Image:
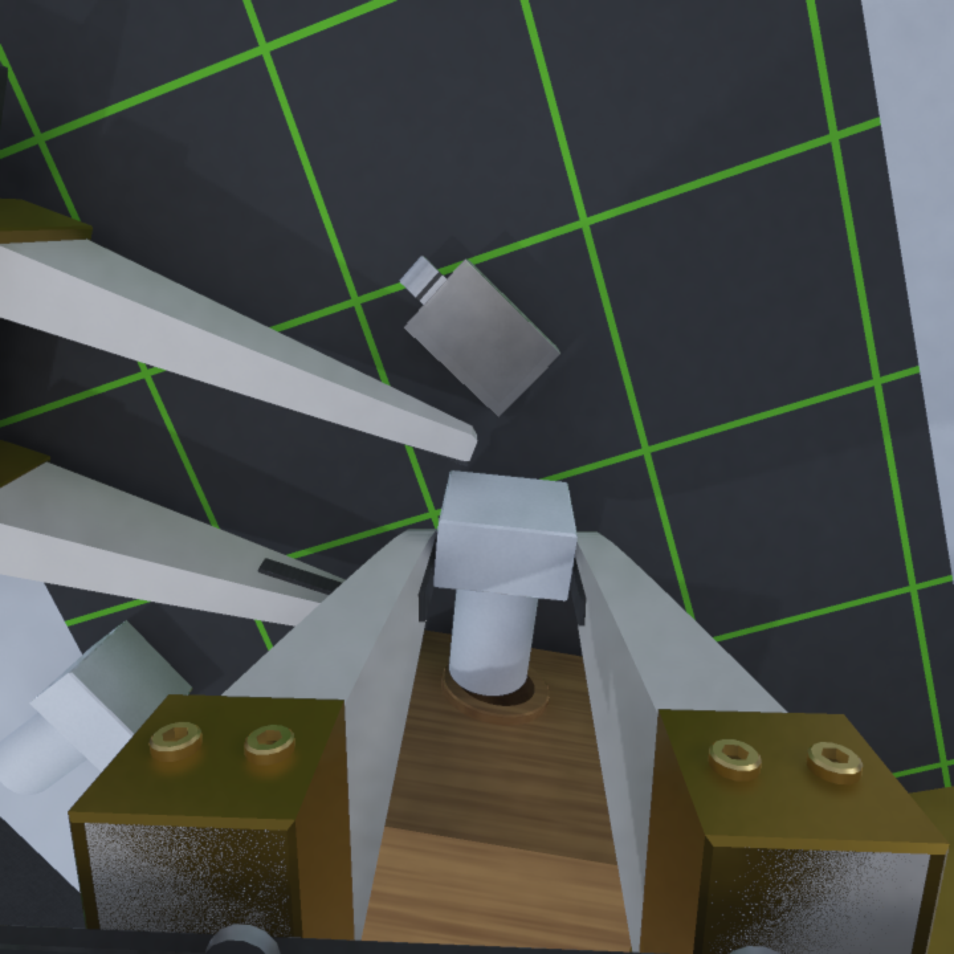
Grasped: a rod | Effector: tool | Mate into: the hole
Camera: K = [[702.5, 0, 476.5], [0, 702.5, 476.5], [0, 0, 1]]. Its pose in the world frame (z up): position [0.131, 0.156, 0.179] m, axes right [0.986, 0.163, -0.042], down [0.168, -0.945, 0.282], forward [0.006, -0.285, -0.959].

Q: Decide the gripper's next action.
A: Swing the rod's rear end 3° right and 6° away from the camera, pivoting on its leading end. Shift the rod 2.5 mm right. Then slide it straight in.

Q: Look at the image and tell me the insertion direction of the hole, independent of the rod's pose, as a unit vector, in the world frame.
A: [0.00, -1.00, 0.00]

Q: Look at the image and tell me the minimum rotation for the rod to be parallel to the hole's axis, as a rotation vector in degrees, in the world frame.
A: [-6, 0, -4]

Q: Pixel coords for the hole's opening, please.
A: (496, 681)

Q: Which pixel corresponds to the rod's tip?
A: (488, 669)

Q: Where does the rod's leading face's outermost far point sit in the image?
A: (492, 646)

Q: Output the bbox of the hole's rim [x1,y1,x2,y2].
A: [457, 660, 534, 705]

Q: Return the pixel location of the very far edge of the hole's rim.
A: (499, 661)

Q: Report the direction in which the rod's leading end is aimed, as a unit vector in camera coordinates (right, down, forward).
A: [-0.09, 0.92, 0.38]

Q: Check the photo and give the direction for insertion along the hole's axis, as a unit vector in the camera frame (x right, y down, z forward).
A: [-0.16, 0.94, 0.28]

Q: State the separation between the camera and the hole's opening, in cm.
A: 17.9 cm

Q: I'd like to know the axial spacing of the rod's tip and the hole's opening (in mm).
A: 2.9

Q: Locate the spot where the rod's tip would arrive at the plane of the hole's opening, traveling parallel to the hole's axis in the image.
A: (486, 679)

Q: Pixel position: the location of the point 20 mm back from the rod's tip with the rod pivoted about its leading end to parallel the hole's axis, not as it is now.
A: (502, 595)

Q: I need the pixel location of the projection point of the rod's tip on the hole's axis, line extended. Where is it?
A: (498, 671)
